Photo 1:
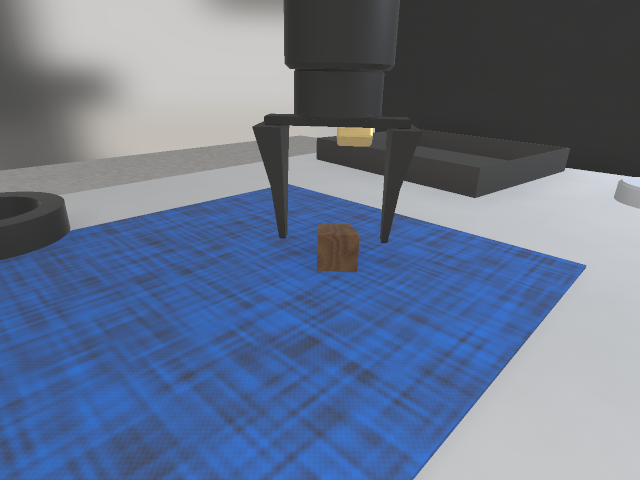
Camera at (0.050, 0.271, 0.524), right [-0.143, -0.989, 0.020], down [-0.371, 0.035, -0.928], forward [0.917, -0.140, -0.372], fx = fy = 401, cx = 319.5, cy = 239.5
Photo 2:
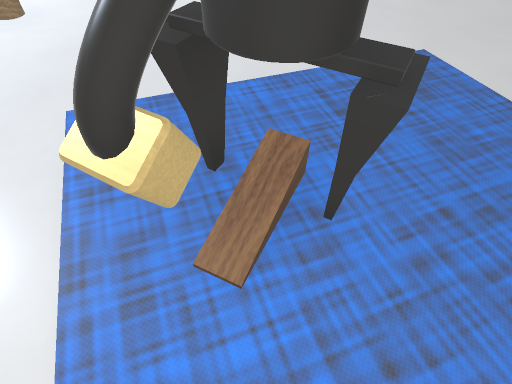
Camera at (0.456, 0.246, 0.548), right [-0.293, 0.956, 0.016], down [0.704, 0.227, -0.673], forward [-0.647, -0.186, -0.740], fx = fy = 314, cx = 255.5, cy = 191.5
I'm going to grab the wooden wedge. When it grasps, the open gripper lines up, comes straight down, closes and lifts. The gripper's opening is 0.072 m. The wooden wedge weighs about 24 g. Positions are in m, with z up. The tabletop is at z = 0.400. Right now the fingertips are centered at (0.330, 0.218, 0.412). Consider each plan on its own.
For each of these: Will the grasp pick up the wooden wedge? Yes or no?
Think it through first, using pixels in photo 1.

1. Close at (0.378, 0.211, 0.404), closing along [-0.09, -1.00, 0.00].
Open fingertips: (290, 226) and (371, 226)
Their height above the table: 0.004 m
Way in: clear.
The fingers overlap it by 0.004 m from their tips.
Width at the pads: 0.028 m
Once gripped, the pads press on it head-on.
Weight: about 24 g
Center of mass: (336, 241), 0.048 m horizontally from the middle of where it's gripped
The pads can hold that.
Answer: Yes

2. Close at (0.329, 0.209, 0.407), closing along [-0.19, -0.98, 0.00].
Open fingertips: (298, 242) and (392, 245)
Their height above the table: 0.007 m
Way in: clear.
The fingers overlap it by 0.013 m from their tips.
Width at the pads: 0.028 m
Once gripped, the pads press on it head-on.
Weight: about 24 g
Center of mass: (336, 241), 0.000 m horizontally from the middle of where it's gripped
The pads can hold that.
Answer: Yes

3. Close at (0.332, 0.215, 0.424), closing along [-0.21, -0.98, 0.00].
Open fingertips: (289, 220) and (384, 224)
Their height above the table: 0.024 m
Way in: clear.
Between the pads: nothing. They close 0.004 m short of it.
Answer: No

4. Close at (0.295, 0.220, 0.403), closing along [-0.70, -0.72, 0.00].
Open fingertips: (298, 255) and (385, 283)
Their height above the table: 0.003 m
Way in: clear.
The fingers overlap it by 0.024 m from their tips.
They meet a corner or a slope.
That's too steep for friction to hold.
Answer: No

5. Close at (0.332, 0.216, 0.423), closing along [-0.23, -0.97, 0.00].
Open fingertips: (288, 220) and (383, 225)
Their height above the table: 0.023 m
Way in: clear.
Between the pads: nothing. They close 0.003 m short of it.
Answer: No

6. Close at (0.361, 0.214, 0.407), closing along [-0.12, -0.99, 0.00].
Open fingertips: (288, 230) and (373, 231)
Their height above the table: 0.007 m
Way in: clear.
The fingers overlap it by 0.006 m from their tips.
Width at the pads: 0.028 m
Once gripped, the pads press on it head-on.
Weight: about 24 g
Center of mass: (336, 241), 0.030 m horizontally from the middle of where it's gripped
The pads can hold that.
Answer: Yes
